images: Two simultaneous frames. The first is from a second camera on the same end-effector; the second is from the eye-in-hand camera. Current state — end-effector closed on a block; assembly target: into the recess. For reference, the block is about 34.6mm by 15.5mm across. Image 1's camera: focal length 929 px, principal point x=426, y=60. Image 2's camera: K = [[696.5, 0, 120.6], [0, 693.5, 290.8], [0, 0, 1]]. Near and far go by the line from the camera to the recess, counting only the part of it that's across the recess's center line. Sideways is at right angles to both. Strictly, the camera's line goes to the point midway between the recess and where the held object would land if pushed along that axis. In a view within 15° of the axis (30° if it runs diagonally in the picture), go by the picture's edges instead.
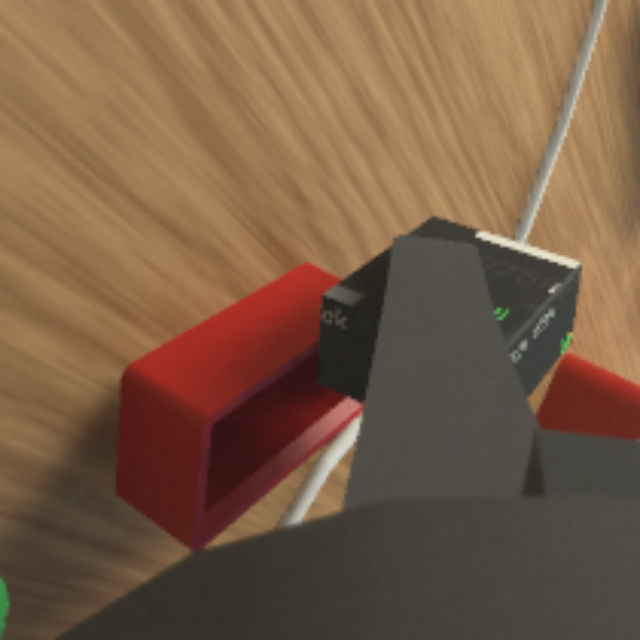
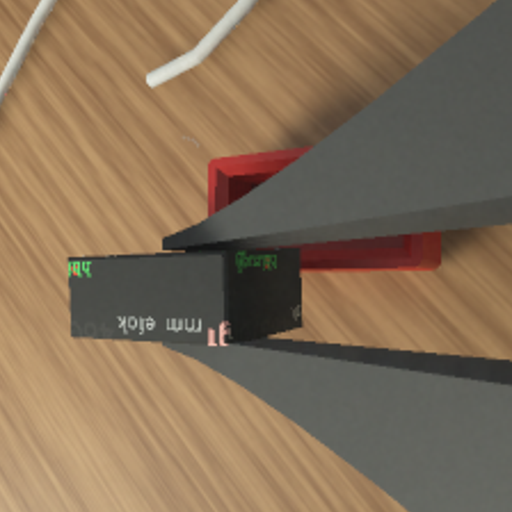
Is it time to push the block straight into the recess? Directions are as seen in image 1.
Not yet. Tilt the block's rear end 5° down in the image, pivoting on its leading end. Move the block 22.9 mm down in the image and 2.6 mm closer to the camera. Then slide it straight in.
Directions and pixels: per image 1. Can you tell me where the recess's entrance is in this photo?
x=296, y=414
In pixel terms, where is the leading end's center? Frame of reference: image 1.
x=377, y=291
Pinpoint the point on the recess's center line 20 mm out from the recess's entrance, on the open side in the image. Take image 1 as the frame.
x=399, y=475
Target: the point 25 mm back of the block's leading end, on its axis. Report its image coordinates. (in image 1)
x=511, y=341
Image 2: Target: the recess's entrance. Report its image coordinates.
x=305, y=208
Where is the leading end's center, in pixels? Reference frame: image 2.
x=224, y=287
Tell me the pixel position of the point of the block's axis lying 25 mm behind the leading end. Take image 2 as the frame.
x=155, y=296
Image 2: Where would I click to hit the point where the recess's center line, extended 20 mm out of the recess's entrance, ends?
x=263, y=196
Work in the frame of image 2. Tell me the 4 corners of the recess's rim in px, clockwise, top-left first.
x=223, y=175, x=400, y=156, x=400, y=247, x=223, y=253
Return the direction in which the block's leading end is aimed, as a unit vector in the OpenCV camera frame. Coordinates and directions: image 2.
[0.62, -0.07, 0.78]
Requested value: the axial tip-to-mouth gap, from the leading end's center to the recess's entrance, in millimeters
1.5 mm
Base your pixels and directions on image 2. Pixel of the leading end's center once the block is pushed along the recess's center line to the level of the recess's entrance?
x=227, y=287
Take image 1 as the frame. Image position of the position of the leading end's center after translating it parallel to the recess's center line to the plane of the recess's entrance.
x=370, y=288
